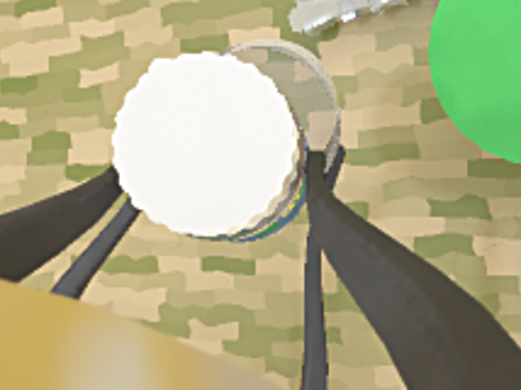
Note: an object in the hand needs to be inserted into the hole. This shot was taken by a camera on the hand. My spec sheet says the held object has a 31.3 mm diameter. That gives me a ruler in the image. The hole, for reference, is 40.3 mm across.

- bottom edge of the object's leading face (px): (242, 233)
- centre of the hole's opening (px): (257, 127)
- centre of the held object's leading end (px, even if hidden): (243, 172)
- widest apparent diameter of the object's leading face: 121 px
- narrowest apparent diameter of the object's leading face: 119 px
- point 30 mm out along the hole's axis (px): (245, 146)

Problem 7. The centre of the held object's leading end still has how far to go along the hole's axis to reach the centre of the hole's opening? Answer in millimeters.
Unclear from nearly end-on: roughly 15 to 36 mm. A side view would help.

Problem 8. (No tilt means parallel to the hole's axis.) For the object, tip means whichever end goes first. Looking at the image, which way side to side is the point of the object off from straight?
Right

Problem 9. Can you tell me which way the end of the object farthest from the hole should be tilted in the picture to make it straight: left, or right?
Right
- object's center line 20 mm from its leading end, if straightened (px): (233, 192)

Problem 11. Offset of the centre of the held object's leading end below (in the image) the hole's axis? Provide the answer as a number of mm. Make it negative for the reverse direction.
6

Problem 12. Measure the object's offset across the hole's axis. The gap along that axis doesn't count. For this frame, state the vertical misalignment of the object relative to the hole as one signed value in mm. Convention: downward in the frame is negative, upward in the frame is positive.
-6 mm
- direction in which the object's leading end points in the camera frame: [0.05, 0.10, 0.99]
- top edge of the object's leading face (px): (245, 112)
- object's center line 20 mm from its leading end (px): (230, 162)
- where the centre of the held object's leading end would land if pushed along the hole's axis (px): (255, 151)
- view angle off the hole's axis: 10 degrees

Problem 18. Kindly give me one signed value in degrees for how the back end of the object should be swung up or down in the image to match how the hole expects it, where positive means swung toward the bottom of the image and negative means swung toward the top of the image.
+17°

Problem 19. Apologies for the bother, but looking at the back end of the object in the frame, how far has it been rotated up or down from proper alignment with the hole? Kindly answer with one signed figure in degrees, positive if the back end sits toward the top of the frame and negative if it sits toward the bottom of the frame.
+17°
